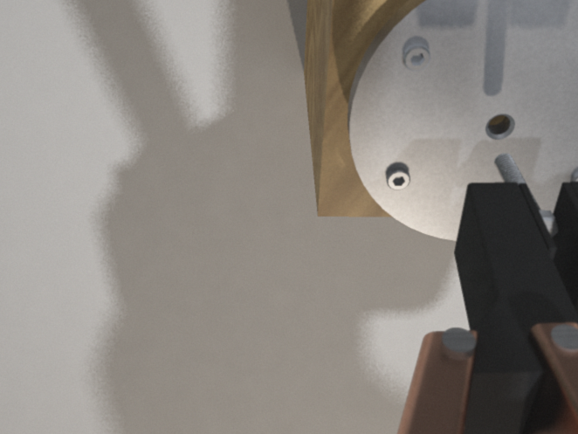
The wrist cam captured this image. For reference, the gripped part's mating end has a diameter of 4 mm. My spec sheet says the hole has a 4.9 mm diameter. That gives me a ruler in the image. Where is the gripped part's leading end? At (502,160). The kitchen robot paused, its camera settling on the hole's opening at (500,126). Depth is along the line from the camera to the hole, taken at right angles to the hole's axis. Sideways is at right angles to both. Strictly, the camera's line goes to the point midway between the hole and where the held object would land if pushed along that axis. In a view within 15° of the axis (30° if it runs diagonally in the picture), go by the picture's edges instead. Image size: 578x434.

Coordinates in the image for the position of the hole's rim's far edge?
(504,135)
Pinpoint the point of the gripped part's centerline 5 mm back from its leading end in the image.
(510,173)
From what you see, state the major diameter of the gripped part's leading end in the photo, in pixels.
19 px
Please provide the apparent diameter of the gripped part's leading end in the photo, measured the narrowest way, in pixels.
14 px
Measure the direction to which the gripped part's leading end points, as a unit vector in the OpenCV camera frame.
[-0.09, -0.64, 0.76]
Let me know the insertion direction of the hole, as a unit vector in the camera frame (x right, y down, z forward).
[-0.06, -0.64, 0.76]
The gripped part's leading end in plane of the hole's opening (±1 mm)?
No
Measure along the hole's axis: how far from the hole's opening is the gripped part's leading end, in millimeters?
10.1 mm
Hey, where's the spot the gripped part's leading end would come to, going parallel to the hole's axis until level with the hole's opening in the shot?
(491,135)
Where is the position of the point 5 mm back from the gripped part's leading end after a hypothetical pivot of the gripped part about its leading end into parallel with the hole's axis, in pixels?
(509,174)
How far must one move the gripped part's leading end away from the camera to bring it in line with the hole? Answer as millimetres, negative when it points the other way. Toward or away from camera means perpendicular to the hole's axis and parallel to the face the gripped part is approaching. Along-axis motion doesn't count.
-0.9
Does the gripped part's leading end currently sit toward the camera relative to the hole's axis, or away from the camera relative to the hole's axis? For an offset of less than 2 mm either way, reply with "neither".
neither
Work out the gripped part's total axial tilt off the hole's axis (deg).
2.1 degrees
